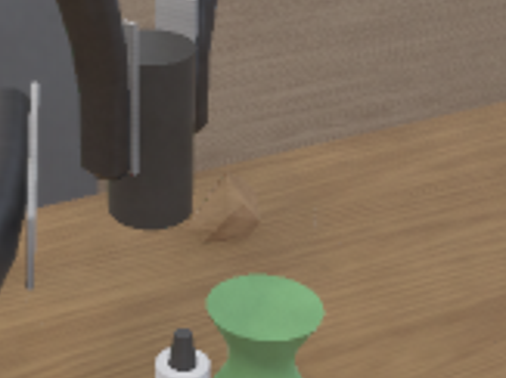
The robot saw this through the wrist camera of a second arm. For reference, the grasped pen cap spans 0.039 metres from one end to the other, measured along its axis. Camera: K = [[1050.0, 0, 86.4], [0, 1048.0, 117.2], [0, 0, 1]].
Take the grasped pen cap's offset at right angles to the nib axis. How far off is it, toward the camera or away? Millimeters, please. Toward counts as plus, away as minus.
-4.1 mm

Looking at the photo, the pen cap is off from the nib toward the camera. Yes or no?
No

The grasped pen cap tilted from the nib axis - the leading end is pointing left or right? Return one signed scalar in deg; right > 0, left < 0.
0

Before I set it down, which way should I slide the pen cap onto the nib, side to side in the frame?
Right

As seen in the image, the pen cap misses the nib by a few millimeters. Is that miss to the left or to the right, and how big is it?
To the left, 7.7 mm

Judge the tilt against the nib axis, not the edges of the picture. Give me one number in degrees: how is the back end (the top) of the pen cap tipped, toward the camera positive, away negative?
+3°

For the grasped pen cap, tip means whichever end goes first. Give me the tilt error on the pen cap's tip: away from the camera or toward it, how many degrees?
Away from the camera, 3°
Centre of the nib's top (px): (183, 333)
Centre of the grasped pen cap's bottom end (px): (150, 208)
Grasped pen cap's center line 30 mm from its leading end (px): (150, 85)
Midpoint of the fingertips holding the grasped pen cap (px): (146, 151)
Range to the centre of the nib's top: 24.7 cm
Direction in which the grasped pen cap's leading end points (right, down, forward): [0.03, 0.89, 0.45]

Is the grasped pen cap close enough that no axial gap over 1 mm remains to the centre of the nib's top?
No
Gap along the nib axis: 30.3 mm
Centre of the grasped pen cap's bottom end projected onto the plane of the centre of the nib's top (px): (149, 321)
